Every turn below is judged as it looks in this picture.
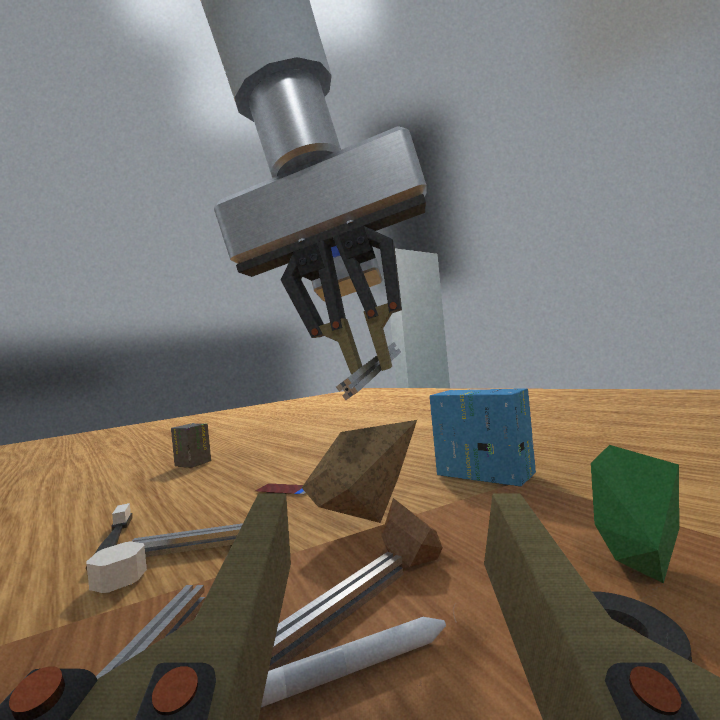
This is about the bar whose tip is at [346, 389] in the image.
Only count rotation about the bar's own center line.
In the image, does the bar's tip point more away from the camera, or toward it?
Toward
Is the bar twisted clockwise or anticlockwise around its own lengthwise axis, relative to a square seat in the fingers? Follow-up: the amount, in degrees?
Anticlockwise, 19°
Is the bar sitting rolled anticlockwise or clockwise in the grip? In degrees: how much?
Anticlockwise, 19°
